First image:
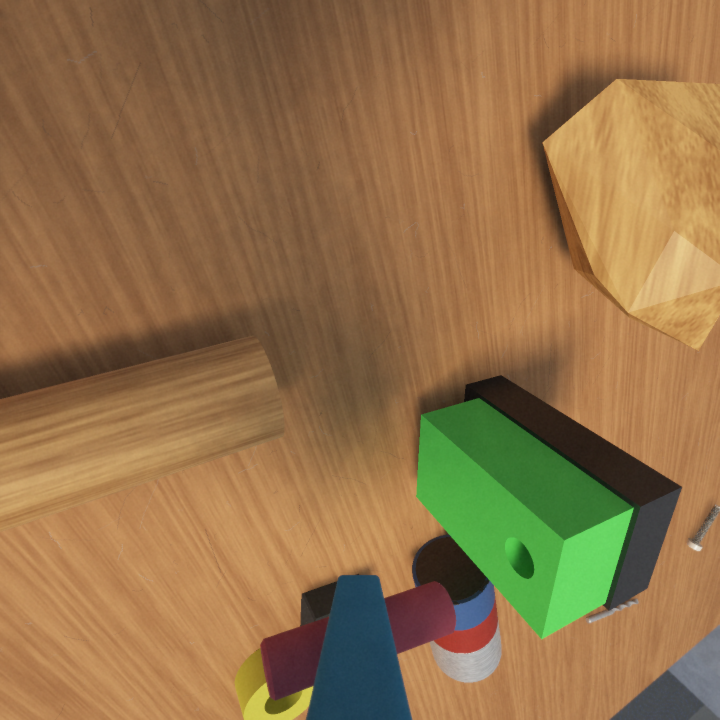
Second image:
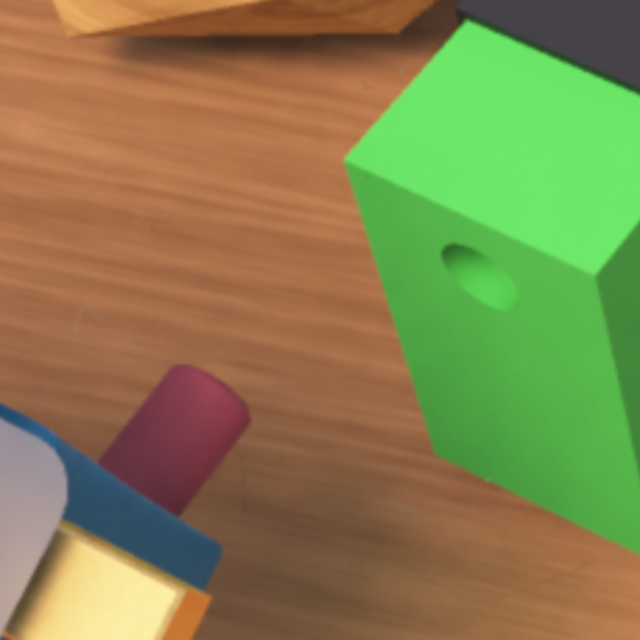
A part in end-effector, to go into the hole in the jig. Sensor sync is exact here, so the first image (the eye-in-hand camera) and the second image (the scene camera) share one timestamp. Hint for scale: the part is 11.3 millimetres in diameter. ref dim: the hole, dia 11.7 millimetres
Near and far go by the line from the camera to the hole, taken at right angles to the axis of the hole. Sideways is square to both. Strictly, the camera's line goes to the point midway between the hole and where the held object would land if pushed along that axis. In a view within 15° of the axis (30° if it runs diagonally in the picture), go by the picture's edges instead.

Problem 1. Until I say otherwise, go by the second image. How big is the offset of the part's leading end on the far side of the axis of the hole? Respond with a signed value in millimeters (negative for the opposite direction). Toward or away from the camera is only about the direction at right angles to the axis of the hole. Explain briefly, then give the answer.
The second image: tip at (215, 390), hole at (480, 277)
The first image: tip at (445, 605), hole at (519, 557)
Let g be the gap along the axis, d the offset away from the second image's camera, and s the offset to the right in the second image
s ≈ -15.5 mm
In the second image it looks 29.6 mm out along the axis: 0.91 g + 0.42 d + 0.01 s = 29.6
In the first image it looks 2.5 mm across the axis (down is positive): -1.0 d + 0.03 s = 2.5
Solving: g = 34.1 mm, d = -3.0 mm
Answer: -3.0
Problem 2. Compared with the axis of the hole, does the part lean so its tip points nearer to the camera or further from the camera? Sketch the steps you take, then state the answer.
If it were straight, the part would be seen about 70° from end-on
It's seen about 75° from end-on
Its tail end leans 75 - 70 = 5° further from the camera, so its tip points nearer to the camera
Answer: Nearer
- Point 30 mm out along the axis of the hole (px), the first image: (431, 598)
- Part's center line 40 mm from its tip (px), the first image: (274, 666)
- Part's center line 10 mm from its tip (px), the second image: (163, 456)
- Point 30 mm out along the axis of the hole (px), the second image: (334, 453)
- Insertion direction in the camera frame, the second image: [0.49, -0.69, 0.52]
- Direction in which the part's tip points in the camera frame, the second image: [0.49, -0.75, 0.44]
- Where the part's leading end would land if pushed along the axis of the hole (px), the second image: (389, 189)
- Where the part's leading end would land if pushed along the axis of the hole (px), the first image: (553, 553)
